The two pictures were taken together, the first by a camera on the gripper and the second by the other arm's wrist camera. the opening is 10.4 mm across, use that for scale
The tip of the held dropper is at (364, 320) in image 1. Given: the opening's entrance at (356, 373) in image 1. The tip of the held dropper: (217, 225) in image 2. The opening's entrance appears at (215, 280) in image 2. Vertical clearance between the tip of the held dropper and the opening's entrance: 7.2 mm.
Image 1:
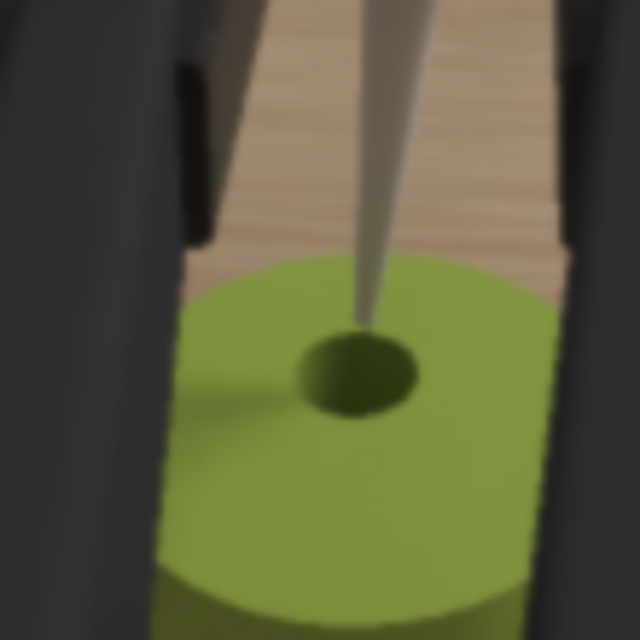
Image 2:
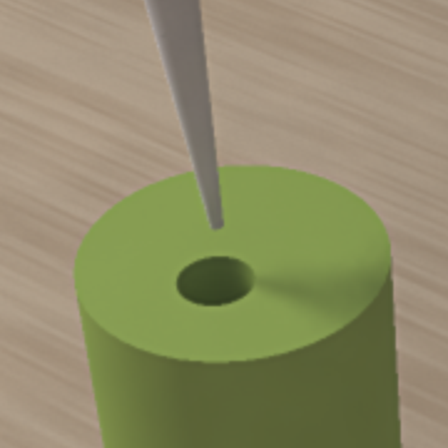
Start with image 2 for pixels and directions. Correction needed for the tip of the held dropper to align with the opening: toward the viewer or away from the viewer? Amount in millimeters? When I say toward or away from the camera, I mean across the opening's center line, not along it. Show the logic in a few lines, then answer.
Image 2: leading end at (217, 225), opening at (215, 280)
Image 1: leading end at (364, 320), opening at (356, 373)
Let g be the gap along the axis, d the offset away from image 2's camera, and s the offset to the right in image 2
s ≈ 1.0 mm
In image 2 it looks 7.0 mm out along the axis: 0.78 g + 0.62 d = 7.0
In image 1 it looks 4.0 mm out along the axis: 0.77 g - 0.5 d - 0.4 s = 4.0
Solving: g = 7.2 mm, d = 2.3 mm
=> Toward, 2.3 mm
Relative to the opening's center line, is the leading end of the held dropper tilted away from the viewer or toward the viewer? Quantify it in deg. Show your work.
If it were straight, the held dropper would be seen about 53° from end-on
It's seen about 57° from end-on
Its rear end leans 57 - 53 = 4° away from the viewer, so its leading end points toward the viewer
=> Toward, 4 deg
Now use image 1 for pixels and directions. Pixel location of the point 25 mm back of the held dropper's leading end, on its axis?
(395, 53)
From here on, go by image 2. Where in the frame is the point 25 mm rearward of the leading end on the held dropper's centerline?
(183, 56)
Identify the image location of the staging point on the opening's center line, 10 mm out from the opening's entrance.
(208, 219)
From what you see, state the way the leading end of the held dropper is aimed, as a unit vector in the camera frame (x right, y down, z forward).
[0.08, 0.76, 0.64]
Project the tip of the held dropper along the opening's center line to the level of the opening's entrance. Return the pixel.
(222, 269)
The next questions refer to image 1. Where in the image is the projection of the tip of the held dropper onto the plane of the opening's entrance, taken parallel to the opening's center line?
(364, 393)
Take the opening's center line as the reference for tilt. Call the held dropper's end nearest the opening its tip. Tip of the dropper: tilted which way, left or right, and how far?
5° to the left
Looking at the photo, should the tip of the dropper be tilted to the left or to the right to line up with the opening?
To the right.
